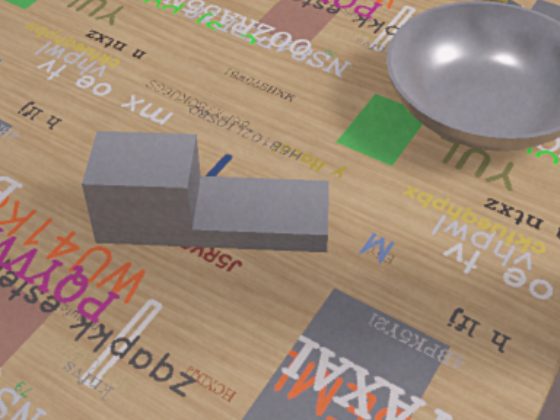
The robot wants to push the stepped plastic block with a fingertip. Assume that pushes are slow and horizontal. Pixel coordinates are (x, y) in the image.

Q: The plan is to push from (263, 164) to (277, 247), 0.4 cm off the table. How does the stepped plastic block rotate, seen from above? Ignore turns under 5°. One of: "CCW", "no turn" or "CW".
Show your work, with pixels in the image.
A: In the image, it goes mostly down.
The center of mass is at (179, 196). Projected to the push's height, it's at (182, 214).
The push's line passes right of the center of mass.
Pushing down, right of the center of mass, turns it clockwise.
Answer: CW
